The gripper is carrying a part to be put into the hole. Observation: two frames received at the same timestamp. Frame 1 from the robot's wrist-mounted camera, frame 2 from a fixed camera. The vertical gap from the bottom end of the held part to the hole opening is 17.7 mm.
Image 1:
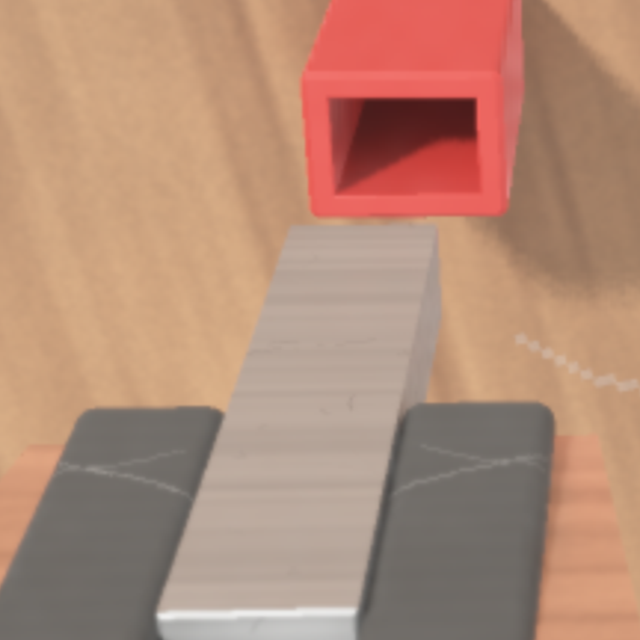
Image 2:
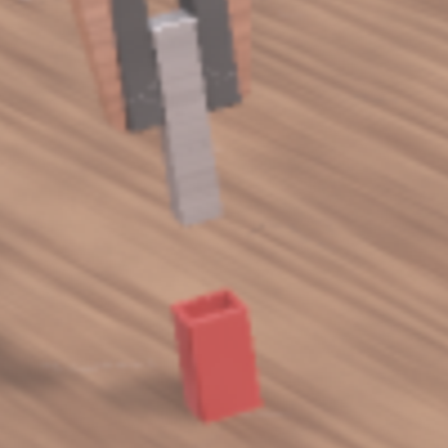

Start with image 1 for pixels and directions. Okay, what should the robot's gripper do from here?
It's lined up and straight, so push it straight in.
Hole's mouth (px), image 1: (404, 147)
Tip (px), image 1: (367, 268)
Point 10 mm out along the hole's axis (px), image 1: (388, 212)
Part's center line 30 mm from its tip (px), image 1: (290, 560)
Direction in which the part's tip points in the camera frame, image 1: [-0.08, -0.41, 0.91]
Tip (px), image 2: (197, 217)
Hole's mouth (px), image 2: (208, 305)
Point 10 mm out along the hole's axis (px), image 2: (201, 255)
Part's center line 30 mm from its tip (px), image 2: (174, 62)
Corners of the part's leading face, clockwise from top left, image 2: (172, 217), (211, 206), (222, 216), (183, 228)
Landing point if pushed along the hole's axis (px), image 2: (210, 304)
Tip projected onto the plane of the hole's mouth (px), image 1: (399, 147)
